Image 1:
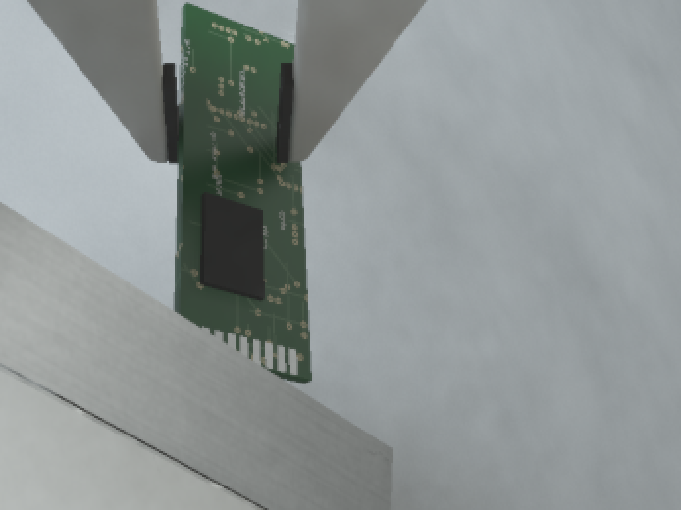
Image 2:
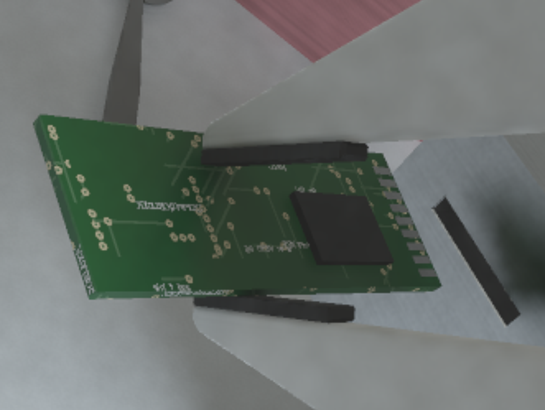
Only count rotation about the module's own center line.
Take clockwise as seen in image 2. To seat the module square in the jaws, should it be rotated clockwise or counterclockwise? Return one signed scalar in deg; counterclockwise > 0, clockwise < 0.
-32

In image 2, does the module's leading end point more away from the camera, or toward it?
Away

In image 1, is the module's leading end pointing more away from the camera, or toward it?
Toward

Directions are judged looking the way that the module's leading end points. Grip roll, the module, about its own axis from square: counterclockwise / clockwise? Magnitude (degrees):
32° counterclockwise

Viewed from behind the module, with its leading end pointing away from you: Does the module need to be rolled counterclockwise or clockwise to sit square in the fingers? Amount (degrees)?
32° clockwise
